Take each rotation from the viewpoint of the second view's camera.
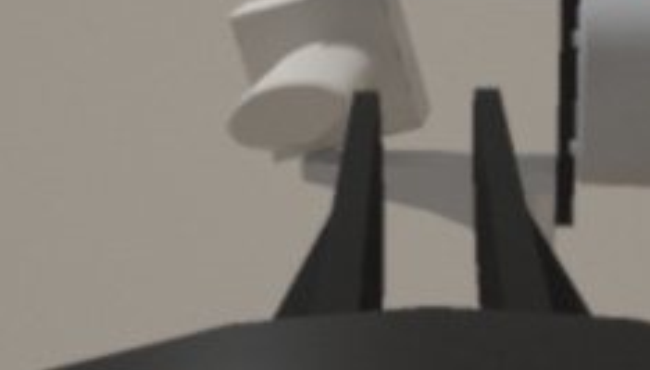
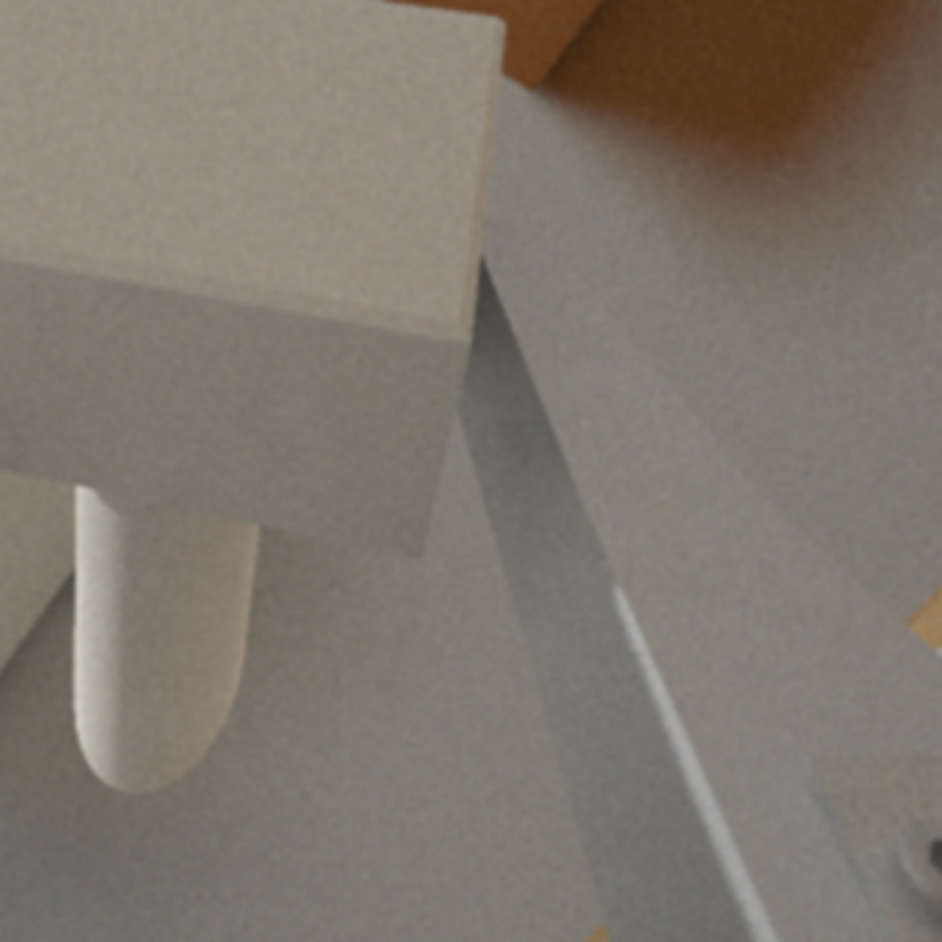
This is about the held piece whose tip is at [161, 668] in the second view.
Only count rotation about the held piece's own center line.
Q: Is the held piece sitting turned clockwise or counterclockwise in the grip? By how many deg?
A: Clockwise, 16°

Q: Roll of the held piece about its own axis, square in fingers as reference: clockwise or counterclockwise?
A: Clockwise
